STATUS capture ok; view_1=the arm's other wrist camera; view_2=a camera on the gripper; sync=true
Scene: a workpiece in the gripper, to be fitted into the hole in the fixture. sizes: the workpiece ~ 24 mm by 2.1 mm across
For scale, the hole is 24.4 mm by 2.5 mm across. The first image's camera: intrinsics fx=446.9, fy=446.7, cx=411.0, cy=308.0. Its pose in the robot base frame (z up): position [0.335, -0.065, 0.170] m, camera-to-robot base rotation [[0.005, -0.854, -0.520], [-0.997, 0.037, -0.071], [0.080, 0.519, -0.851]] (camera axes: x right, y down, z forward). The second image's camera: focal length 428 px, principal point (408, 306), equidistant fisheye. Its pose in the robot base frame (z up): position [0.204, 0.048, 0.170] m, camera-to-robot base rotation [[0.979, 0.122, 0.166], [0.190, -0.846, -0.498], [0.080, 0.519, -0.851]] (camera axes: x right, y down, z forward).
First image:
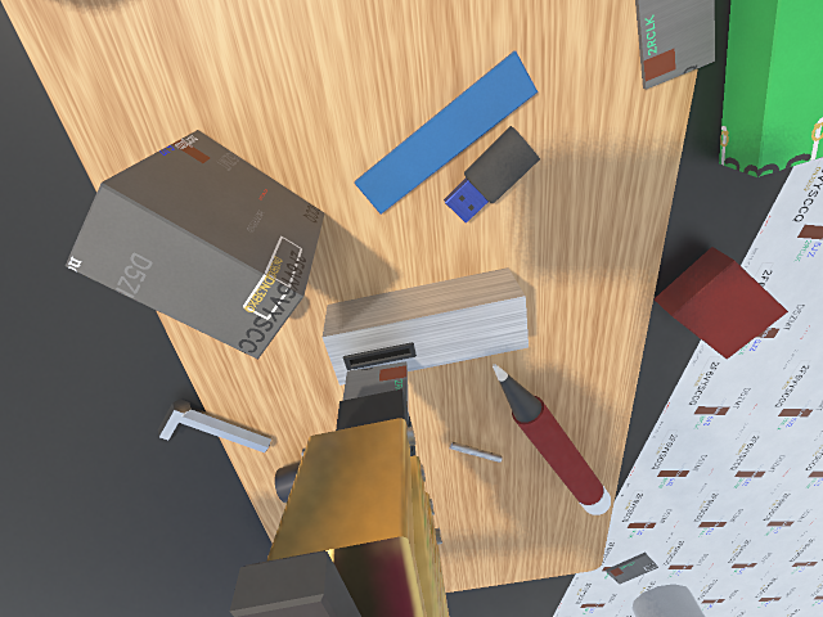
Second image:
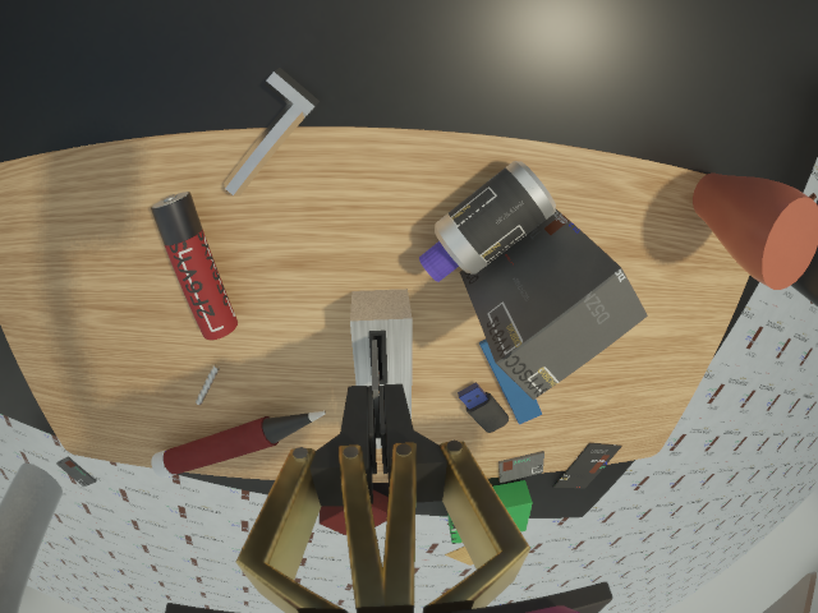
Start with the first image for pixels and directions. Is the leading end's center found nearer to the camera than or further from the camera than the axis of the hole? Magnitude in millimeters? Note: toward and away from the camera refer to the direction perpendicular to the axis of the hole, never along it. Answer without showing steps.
further, 2 mm
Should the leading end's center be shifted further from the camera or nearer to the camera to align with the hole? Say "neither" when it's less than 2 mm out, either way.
neither
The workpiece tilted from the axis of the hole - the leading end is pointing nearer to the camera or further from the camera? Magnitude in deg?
nearer, 1°
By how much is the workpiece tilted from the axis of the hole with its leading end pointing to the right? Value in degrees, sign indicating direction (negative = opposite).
3
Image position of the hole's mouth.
(379, 357)
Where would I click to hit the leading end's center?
(377, 367)
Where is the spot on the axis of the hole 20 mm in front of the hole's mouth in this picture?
(380, 391)
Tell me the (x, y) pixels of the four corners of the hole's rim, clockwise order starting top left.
(349, 361), (408, 349), (410, 354), (351, 365)
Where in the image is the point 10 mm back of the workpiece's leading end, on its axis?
(376, 384)
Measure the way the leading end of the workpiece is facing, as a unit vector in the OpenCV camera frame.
[-0.02, -0.53, 0.85]
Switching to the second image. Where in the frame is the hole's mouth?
(378, 359)
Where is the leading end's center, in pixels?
(375, 363)
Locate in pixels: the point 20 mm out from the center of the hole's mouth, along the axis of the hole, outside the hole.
(380, 391)
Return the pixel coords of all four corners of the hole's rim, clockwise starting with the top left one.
(374, 336), (380, 336), (382, 381), (377, 381)
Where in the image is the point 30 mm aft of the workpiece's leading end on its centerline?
(376, 411)
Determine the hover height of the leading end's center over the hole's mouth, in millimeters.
4 mm
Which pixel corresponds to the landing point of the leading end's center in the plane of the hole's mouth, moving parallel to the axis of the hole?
(375, 357)
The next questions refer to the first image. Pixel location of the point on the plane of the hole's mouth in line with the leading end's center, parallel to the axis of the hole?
(377, 360)
